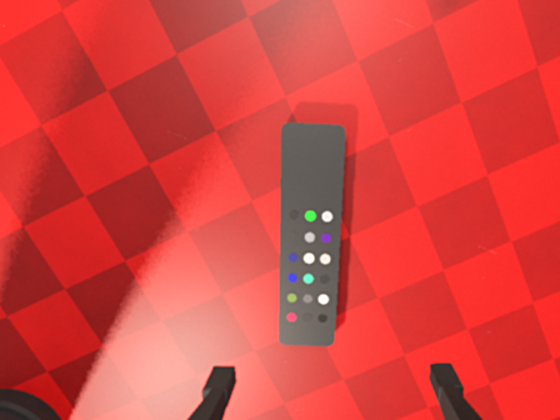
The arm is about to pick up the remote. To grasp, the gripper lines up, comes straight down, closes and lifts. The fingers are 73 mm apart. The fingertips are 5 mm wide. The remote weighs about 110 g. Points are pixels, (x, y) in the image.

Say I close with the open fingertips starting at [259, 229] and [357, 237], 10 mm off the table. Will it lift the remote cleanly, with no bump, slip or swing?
Yes
